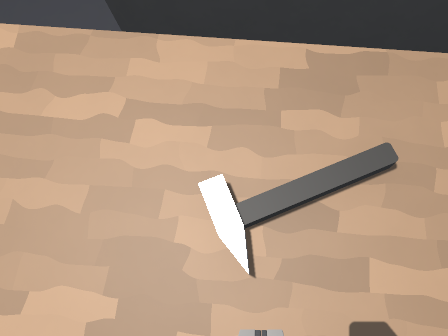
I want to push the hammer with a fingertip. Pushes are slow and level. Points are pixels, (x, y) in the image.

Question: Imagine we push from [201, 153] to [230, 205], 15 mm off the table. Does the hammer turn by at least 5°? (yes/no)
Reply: no
